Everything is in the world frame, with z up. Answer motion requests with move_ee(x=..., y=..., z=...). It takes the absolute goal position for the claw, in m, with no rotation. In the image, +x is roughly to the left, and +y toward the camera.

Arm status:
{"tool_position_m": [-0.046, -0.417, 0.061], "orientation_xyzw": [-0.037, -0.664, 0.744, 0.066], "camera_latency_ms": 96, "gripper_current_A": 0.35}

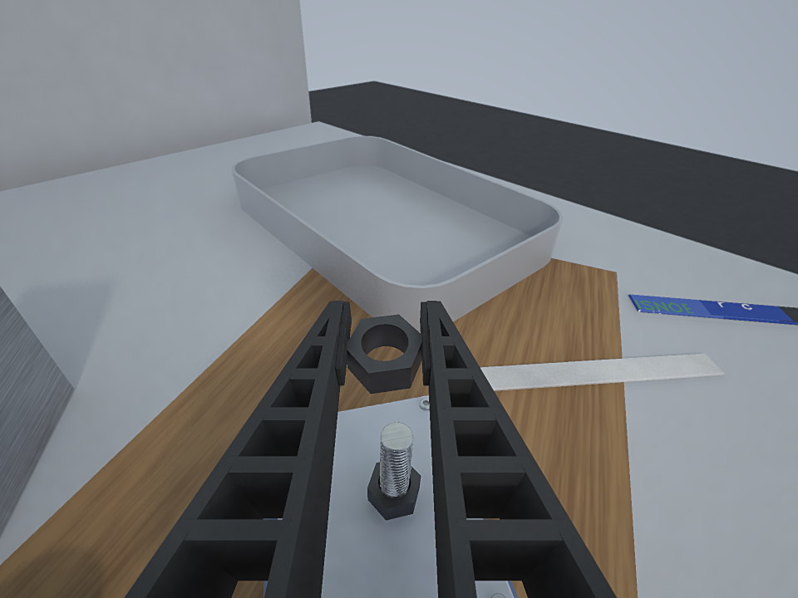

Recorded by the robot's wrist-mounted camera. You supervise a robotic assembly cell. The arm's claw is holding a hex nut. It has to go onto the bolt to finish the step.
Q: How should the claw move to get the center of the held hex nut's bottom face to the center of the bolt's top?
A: move_ee(x=-0.050, y=-0.417, z=0.030)
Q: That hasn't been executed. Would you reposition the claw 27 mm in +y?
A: move_ee(x=-0.046, y=-0.390, z=0.061)
